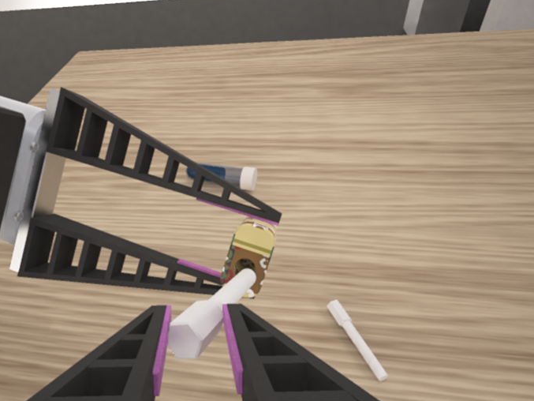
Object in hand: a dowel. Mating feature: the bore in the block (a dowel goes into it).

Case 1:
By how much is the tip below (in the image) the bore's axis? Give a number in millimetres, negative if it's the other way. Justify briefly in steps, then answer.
Tip at (247, 277), bore at (244, 269)
Gap along the axis ≈ 0.7 mm
Pushed straight in, it lands at (247, 276)
Its miss has a component of 7.5 px toward the bottom of the picture
Scale that way ≈ 2.44 px/mm
Offset = 7.5 / 2.44 = 3.1 mm
Final answer: +3.1
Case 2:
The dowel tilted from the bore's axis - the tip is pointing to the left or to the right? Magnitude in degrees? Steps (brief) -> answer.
Tip at (247, 277)
50 mm back along its center line: (202, 321)
If it were straight, that would be at (232, 322)
The difference has a component of 30.8 px to the left
At about 3.57 px/mm, that's 30.8 / 3.57 = 8.6 mm
Its back end leans asin(8.6 / 50) = 10° that way, so its tip points to the right
Final answer: Right, 10°
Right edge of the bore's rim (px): (255, 269)
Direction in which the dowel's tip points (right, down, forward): [0.37, -0.10, 0.93]
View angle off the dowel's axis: 21°
